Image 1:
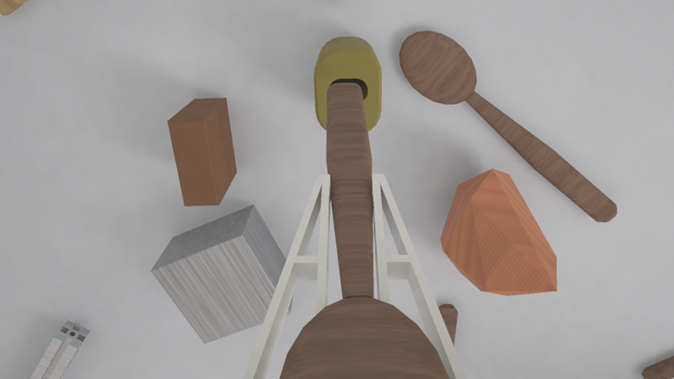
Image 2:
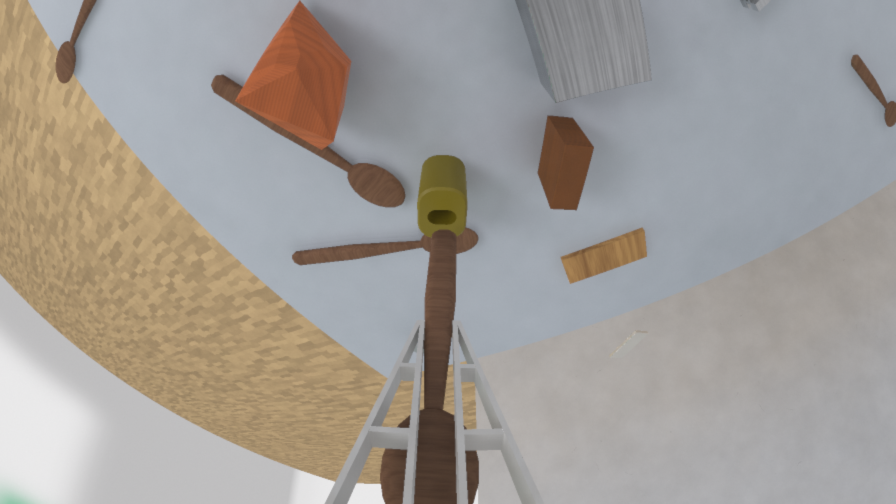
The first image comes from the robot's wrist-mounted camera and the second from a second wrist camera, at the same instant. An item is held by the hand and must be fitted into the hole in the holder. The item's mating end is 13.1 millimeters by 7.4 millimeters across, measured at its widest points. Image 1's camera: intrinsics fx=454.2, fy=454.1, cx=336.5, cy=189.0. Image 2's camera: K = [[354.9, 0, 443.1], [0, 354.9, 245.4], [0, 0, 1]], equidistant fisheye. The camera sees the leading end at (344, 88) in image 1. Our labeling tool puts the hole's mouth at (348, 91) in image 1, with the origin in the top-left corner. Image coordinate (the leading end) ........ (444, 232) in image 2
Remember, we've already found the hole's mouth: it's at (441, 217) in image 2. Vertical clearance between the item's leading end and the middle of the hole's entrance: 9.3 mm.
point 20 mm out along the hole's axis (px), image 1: (348, 103)
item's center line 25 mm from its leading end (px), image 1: (346, 116)
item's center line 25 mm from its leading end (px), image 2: (442, 260)
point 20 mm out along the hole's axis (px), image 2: (441, 241)
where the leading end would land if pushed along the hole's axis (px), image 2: (444, 222)
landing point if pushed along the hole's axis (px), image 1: (344, 83)

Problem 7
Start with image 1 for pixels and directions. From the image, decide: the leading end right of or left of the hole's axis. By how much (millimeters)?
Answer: 1.6 mm left

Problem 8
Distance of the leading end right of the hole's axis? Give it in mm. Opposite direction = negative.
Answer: -1.6

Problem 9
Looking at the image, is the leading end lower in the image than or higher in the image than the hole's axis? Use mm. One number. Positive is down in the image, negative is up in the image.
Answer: -3.3

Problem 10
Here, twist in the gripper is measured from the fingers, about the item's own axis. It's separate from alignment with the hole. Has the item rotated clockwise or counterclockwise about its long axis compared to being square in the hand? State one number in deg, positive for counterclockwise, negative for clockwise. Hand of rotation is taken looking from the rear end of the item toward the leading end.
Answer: 0

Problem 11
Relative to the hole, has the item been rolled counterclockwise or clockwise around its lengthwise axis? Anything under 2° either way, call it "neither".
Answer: neither

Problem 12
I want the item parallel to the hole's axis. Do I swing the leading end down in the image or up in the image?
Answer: down

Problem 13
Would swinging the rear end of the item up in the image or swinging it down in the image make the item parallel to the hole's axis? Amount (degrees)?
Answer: 9° up

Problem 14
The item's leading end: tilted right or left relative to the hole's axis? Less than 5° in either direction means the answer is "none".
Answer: none
